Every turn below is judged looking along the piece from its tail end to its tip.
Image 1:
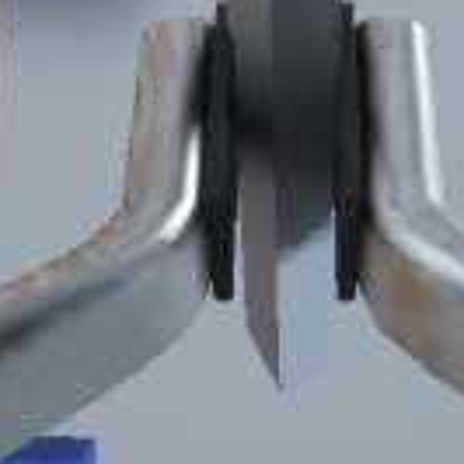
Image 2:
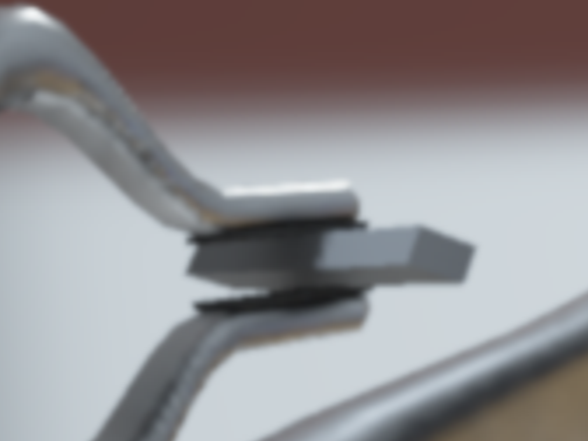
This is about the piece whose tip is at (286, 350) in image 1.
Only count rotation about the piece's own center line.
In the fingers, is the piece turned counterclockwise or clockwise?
counterclockwise
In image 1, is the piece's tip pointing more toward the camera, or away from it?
away
